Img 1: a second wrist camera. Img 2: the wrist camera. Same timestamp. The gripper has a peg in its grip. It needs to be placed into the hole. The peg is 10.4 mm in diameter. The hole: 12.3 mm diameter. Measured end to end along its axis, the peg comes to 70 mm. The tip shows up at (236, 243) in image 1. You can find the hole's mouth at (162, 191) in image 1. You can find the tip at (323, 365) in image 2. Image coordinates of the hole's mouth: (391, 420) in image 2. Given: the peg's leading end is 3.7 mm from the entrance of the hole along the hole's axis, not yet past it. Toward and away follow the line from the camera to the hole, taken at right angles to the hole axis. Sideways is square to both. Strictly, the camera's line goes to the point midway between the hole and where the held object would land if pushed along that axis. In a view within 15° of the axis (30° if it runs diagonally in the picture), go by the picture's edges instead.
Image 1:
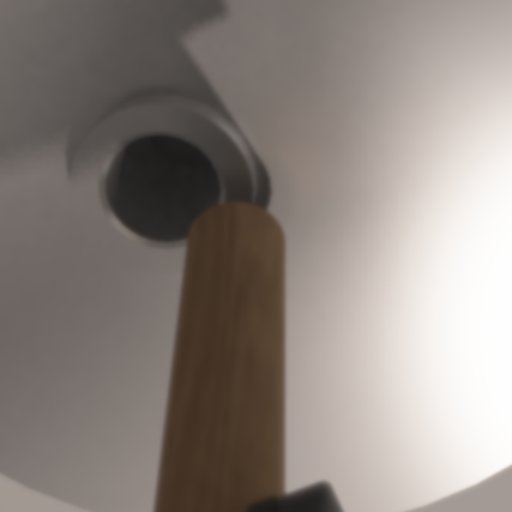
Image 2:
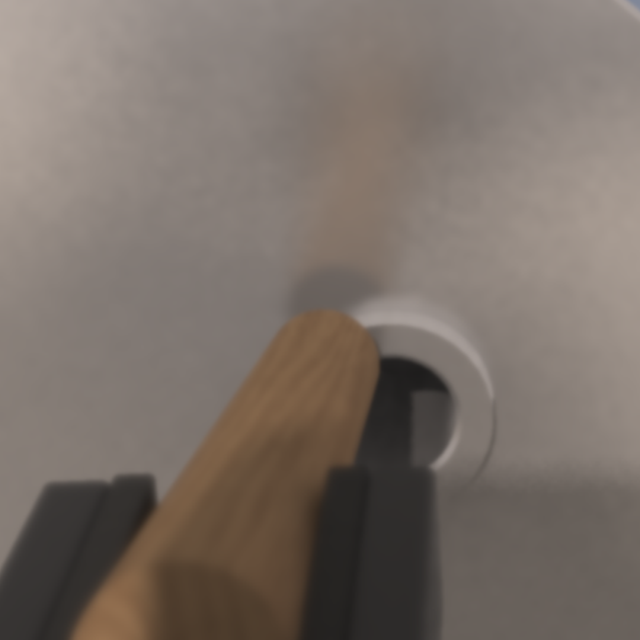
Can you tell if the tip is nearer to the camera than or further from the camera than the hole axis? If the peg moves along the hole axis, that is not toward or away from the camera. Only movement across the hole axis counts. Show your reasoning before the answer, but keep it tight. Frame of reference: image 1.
Image 1: tip at (236, 243), hole at (162, 191)
Image 2: tip at (323, 365), hole at (391, 420)
Let g be the gap along the axis, d the offset away from image 1's camera, and s the offset to the right in image 1
s ≈ 9.2 mm
In image 1 it looks 2.0 mm out along the axis: 0.37 g + 0.92 d - 0.08 s = 2.0
In image 2 it looks -4.2 mm out along the axis: 0.41 g - 0.77 d - 0.49 s = -4.2
Solving: g = 3.6 mm, d = 1.5 mm
=> Further

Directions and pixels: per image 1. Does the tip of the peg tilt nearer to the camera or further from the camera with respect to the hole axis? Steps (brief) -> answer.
Tip at (236, 243)
30 mm back along its center line: (225, 426)
If it were straight, that would be at (202, 378)
The difference has a component of 42.5 px further from the camera
At about 10.29 px/mm, that's 42.5 / 10.29 = 4.1 mm
Its rear end leans asin(4.1 / 30) = 8° that way, so its tip points nearer to the camera
=> Nearer

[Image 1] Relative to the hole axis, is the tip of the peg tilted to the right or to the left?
Left

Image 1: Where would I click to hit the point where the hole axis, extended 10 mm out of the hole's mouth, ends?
(147, 225)

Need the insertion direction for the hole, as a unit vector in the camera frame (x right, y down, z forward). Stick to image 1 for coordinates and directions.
[-0.06, -0.36, 0.93]

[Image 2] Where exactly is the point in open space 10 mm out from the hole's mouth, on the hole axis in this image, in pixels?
(385, 466)

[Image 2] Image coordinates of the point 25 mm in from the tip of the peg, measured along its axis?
(290, 432)

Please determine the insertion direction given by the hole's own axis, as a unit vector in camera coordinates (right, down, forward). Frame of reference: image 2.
[-0.04, -0.21, 0.98]

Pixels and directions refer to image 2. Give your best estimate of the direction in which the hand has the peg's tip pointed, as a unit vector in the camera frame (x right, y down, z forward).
[-0.05, -0.03, 1.00]

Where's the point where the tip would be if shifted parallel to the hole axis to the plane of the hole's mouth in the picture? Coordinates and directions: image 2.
(326, 350)

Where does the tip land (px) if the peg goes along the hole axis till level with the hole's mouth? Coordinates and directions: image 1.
(240, 230)
